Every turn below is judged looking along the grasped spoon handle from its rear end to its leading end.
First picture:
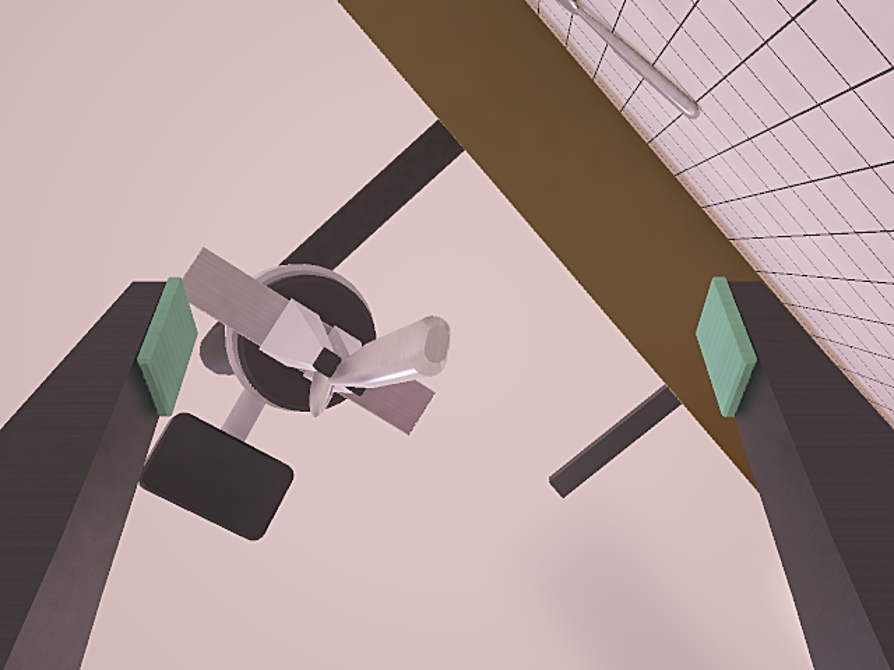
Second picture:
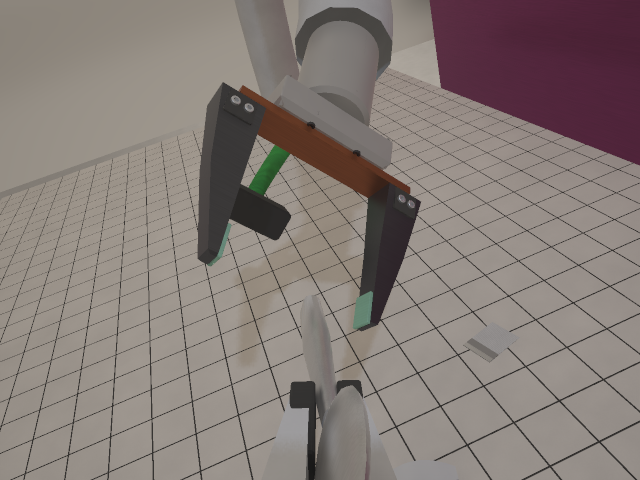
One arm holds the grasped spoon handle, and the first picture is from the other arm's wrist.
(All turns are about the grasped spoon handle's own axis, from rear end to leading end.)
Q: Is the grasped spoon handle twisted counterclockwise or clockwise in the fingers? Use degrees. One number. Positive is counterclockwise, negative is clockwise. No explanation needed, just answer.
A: -18

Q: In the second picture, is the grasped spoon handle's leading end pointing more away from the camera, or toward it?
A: Away

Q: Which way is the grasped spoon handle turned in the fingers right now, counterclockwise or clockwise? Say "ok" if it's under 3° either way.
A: Clockwise
